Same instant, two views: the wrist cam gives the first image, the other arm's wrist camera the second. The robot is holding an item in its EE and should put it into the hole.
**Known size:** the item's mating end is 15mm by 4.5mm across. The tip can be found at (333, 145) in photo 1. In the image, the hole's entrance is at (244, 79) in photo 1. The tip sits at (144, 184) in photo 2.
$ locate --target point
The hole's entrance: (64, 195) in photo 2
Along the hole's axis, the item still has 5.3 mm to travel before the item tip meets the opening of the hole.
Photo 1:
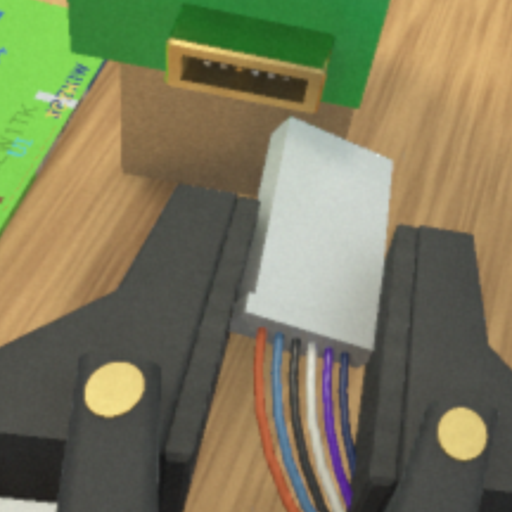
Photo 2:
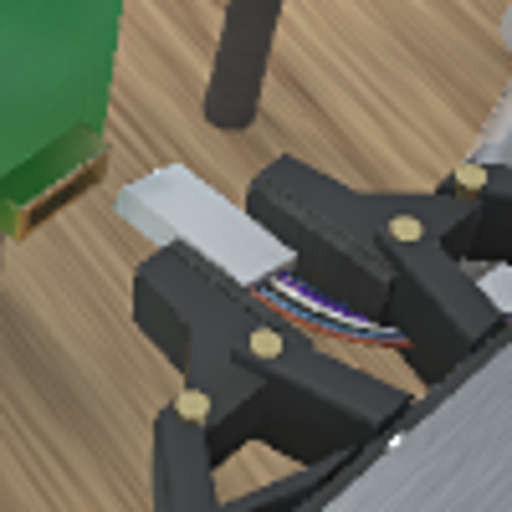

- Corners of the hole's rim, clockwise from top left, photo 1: (182, 54), (308, 79), (303, 103), (180, 80)
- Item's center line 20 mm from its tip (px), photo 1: (311, 296)
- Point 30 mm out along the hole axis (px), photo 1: (172, 307)
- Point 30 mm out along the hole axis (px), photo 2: (205, 319)
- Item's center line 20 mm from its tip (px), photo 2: (241, 261)
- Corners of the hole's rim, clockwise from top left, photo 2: (28, 212), (102, 159), (99, 179), (27, 231)
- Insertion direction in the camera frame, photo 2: [-0.66, -0.62, 0.42]
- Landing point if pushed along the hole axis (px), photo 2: (120, 164)
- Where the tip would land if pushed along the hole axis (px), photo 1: (340, 112)

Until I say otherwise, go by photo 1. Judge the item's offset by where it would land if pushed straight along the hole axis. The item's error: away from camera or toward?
Away from the camera.

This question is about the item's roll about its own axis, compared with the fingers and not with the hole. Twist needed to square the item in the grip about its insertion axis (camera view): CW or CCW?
CCW

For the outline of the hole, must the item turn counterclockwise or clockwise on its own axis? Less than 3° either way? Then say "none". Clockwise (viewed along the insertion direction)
Counterclockwise

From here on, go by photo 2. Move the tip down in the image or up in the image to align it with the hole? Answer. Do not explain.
Down

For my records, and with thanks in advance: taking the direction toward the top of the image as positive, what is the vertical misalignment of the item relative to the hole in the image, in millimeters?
+9 mm
